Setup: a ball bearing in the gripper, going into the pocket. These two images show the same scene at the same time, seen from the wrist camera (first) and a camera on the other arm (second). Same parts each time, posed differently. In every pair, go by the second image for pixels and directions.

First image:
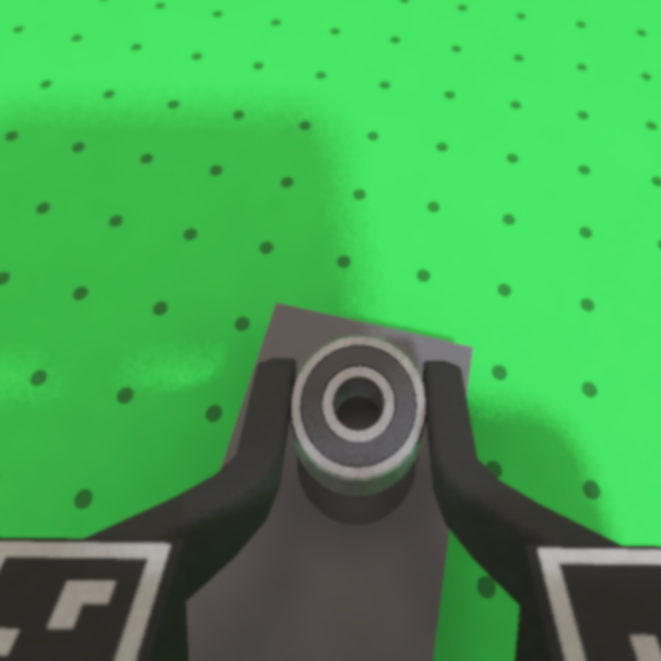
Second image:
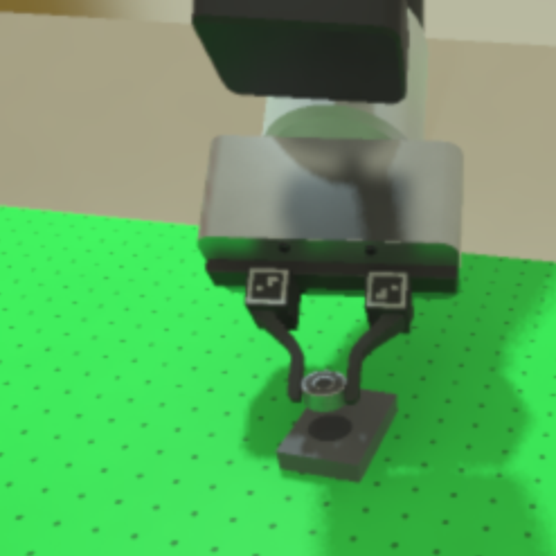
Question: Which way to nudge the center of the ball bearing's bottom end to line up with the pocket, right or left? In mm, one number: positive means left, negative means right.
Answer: 0
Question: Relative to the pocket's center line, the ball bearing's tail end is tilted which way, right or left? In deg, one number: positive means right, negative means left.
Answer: 0.0
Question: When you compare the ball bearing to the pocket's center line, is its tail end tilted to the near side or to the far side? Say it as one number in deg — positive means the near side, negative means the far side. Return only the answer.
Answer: 0.0

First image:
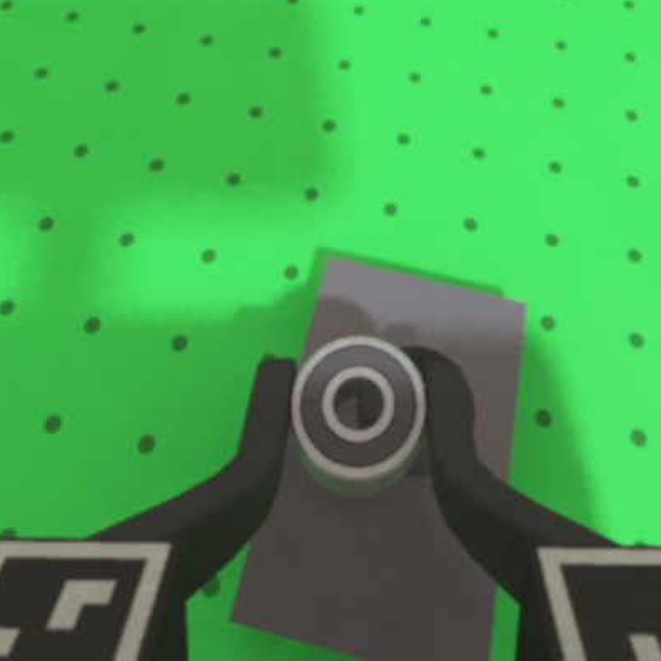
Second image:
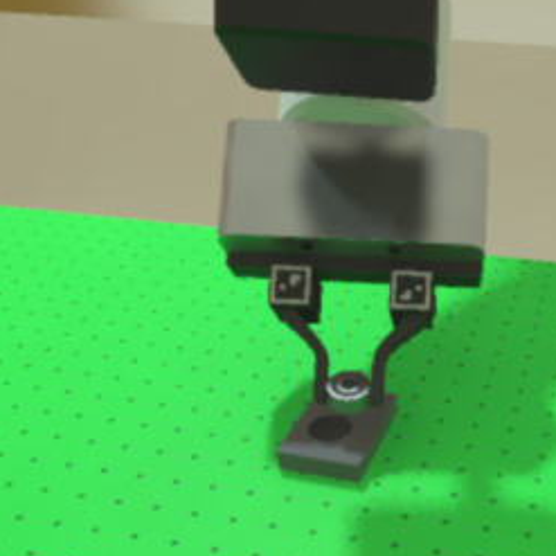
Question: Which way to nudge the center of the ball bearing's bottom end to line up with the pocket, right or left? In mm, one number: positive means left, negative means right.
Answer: 10
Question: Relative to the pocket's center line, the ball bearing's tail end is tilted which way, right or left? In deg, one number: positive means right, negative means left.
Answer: -0.9
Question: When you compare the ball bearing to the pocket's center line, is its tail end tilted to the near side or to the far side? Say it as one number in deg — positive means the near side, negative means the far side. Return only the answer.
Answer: 8.6

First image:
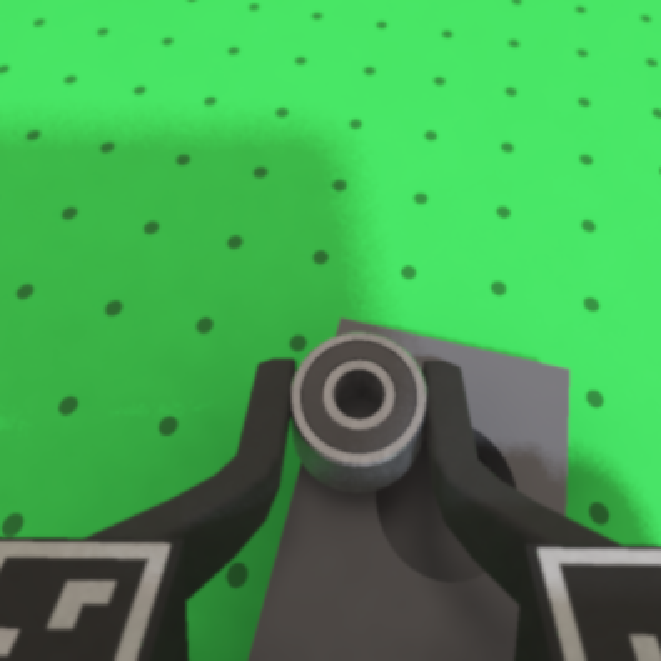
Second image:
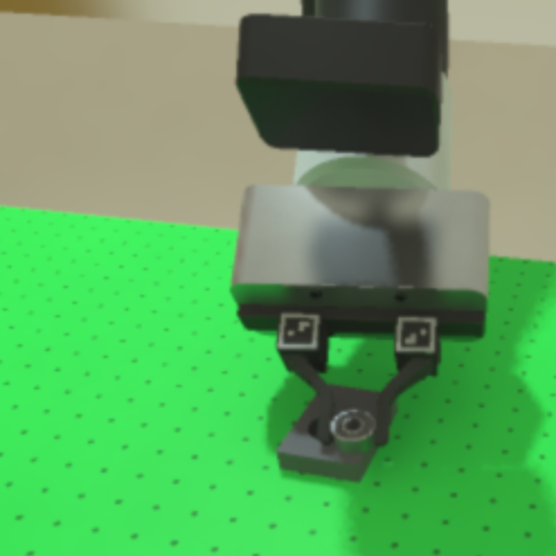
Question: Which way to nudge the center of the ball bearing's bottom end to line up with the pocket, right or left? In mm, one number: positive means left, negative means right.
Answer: 10
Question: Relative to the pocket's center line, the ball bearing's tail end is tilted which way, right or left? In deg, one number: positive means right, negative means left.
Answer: -2.2
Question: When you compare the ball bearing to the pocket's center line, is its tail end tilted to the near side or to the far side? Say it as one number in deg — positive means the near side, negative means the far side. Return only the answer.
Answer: 6.9

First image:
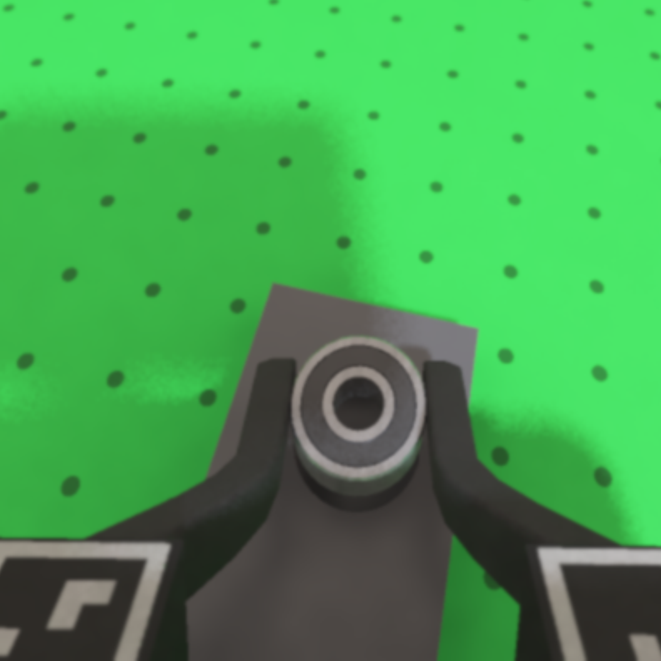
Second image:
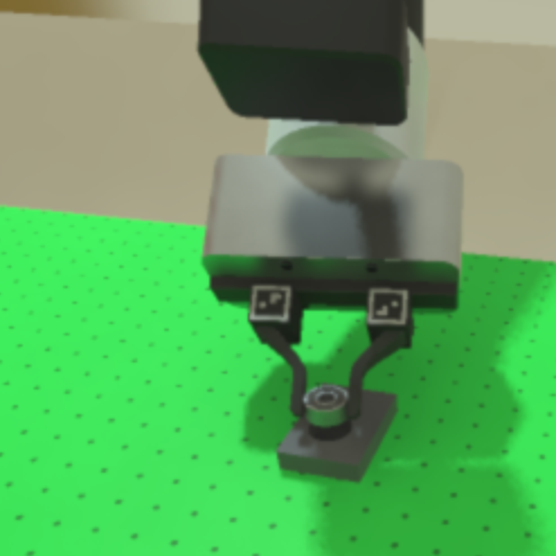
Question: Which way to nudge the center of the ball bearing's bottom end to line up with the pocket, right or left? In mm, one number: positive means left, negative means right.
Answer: 0
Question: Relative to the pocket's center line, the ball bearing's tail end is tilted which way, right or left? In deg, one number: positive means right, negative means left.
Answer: 0.0
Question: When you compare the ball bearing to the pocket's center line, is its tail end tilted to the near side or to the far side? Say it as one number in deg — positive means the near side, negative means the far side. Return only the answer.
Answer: 0.0

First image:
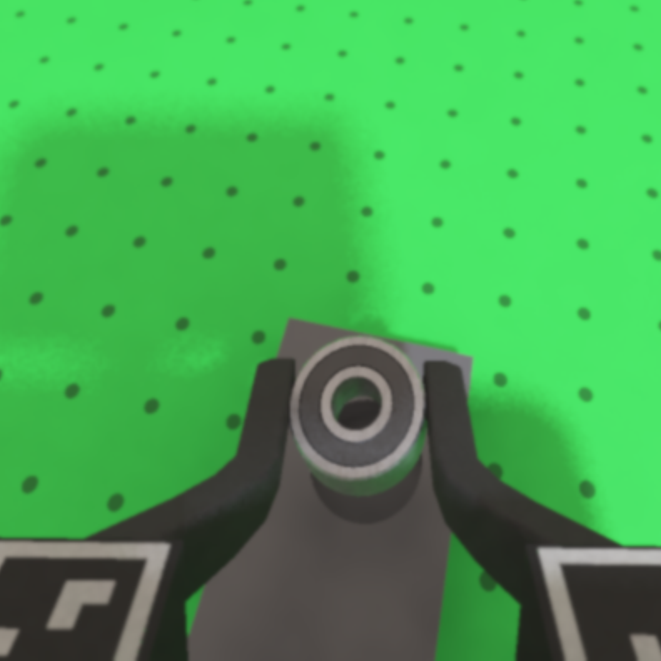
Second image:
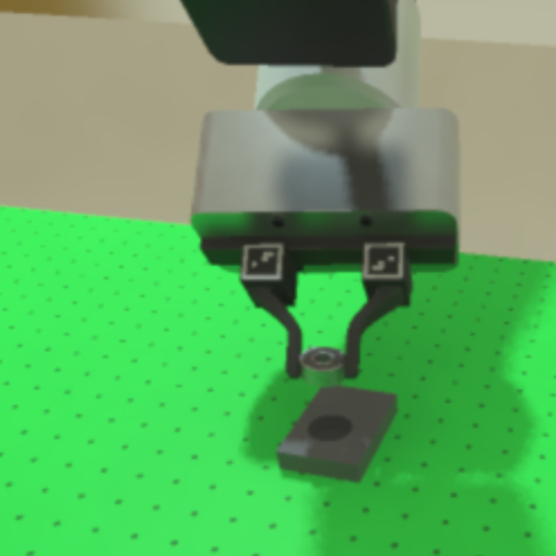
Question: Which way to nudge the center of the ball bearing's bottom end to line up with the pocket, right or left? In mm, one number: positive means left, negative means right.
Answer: 0
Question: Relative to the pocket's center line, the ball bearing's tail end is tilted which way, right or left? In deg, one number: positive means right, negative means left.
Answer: 3.5
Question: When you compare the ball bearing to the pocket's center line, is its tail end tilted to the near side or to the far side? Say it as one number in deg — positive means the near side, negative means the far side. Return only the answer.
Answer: 1.0
